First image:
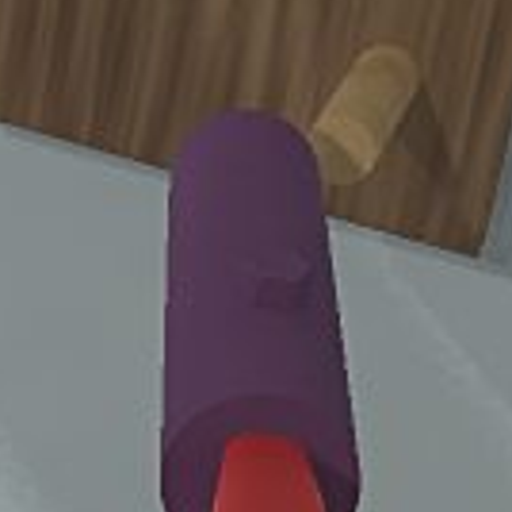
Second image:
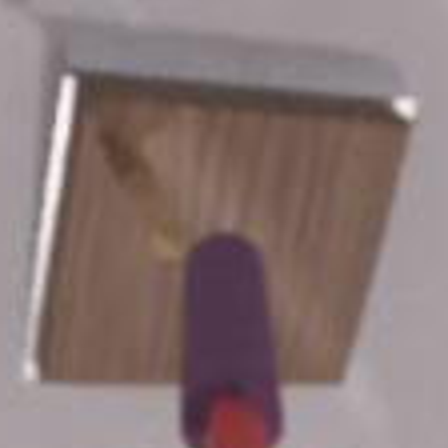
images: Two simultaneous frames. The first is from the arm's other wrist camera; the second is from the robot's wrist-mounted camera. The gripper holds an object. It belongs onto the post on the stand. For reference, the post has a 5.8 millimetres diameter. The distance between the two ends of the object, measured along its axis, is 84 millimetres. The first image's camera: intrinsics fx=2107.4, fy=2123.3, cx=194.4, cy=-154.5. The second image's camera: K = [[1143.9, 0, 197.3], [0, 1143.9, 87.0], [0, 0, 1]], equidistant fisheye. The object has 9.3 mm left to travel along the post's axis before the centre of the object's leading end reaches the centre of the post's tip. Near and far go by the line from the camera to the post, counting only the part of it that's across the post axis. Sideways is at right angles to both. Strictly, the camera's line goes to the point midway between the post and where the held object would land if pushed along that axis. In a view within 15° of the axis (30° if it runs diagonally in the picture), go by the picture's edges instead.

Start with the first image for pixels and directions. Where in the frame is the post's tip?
(339, 149)
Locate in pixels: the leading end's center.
(244, 178)
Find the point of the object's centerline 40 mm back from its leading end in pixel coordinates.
(259, 470)
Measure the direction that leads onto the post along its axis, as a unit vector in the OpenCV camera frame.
[0.27, -0.18, 0.95]
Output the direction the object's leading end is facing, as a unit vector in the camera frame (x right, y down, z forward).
[0.00, -0.27, 0.96]
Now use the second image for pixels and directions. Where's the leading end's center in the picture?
(224, 268)
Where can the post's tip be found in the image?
(170, 241)
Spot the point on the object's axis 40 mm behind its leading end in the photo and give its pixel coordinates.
(231, 417)
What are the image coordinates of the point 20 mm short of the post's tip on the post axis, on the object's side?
(208, 309)
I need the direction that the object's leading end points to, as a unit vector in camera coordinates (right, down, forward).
[0.00, -0.27, 0.96]
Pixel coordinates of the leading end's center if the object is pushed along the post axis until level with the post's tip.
(206, 238)
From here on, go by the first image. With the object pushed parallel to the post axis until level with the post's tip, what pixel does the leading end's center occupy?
(273, 140)
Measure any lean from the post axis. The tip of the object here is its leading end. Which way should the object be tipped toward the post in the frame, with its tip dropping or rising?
dropping
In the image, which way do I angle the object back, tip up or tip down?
Tip down
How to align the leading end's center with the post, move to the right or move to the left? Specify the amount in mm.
Right, 5.4 mm
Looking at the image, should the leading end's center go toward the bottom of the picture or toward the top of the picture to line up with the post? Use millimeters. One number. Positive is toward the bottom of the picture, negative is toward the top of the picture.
0.3
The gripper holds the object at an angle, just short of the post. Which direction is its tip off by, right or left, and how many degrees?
Left, 15 degrees
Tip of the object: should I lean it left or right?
Right.
